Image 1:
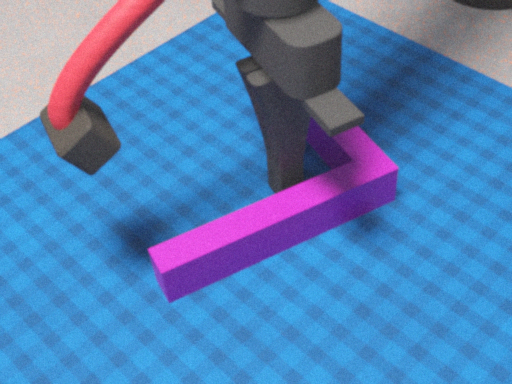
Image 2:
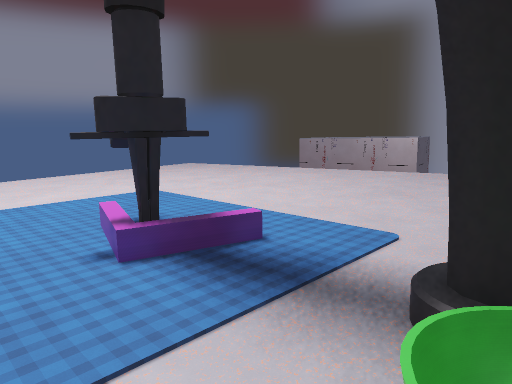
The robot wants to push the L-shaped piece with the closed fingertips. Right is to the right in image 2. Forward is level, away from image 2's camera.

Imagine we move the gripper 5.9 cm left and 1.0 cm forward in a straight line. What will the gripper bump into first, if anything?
The L-shaped piece
